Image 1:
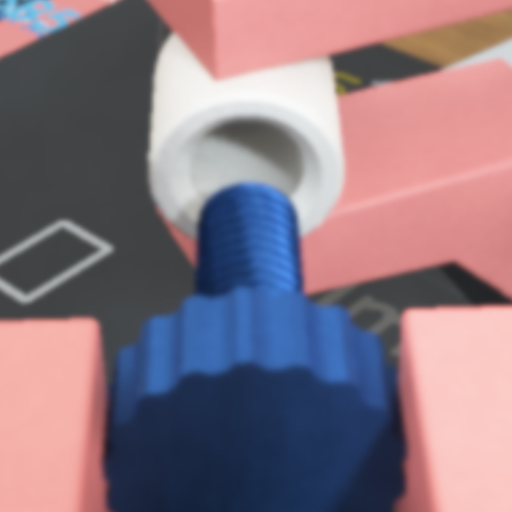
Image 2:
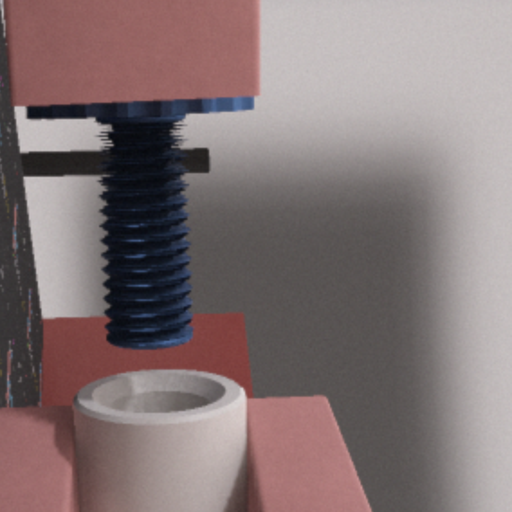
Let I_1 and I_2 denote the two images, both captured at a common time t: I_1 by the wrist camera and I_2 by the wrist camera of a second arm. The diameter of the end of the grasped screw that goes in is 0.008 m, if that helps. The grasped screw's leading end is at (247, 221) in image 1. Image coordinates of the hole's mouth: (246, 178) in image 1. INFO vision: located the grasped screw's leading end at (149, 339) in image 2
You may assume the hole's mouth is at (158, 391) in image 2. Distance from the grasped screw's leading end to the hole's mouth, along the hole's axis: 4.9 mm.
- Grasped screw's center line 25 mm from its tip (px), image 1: (254, 461)
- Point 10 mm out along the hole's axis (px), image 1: (248, 256)
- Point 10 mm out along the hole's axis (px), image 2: (154, 281)
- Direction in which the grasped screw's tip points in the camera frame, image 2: [0.04, 0.98, 0.19]
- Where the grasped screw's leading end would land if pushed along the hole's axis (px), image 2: (151, 392)
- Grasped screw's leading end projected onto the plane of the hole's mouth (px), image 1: (246, 184)
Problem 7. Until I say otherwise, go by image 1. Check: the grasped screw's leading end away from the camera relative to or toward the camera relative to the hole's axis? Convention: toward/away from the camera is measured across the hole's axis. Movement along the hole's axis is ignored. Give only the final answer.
Away
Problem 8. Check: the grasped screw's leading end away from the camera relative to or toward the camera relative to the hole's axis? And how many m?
Away, 0.0006 m
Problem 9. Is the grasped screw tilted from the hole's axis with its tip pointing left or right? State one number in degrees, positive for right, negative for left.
0
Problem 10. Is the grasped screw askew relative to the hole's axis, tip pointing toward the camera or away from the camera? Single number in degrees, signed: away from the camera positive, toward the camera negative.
0
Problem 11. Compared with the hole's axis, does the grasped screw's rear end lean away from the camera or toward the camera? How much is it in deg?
0°
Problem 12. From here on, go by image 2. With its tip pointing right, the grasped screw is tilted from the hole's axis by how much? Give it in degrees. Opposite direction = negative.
0
